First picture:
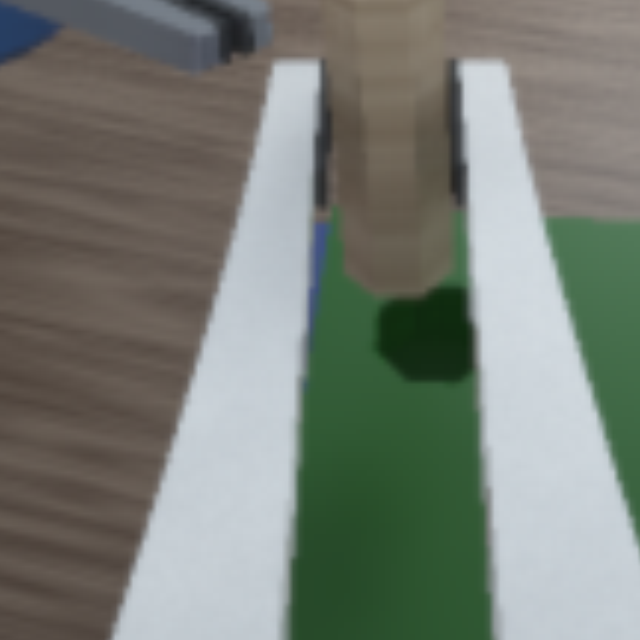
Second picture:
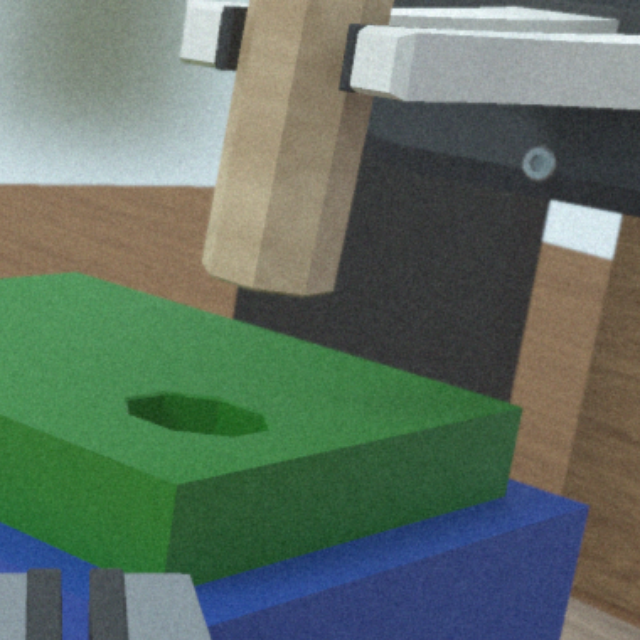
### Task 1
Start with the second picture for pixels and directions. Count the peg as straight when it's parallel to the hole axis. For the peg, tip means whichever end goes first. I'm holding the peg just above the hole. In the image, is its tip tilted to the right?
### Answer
No
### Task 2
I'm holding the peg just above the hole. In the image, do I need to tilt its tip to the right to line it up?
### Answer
Yes
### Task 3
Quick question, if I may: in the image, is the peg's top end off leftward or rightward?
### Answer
It is off 2° rightward.
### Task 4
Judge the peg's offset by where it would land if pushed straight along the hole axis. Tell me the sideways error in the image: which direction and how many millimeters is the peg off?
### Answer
Right, 4.8 mm
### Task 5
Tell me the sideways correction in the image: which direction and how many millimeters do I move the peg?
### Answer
Left, 4.8 mm
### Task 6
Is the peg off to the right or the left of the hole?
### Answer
It's off to the right.
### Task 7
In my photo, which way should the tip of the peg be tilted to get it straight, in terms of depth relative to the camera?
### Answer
Toward the camera
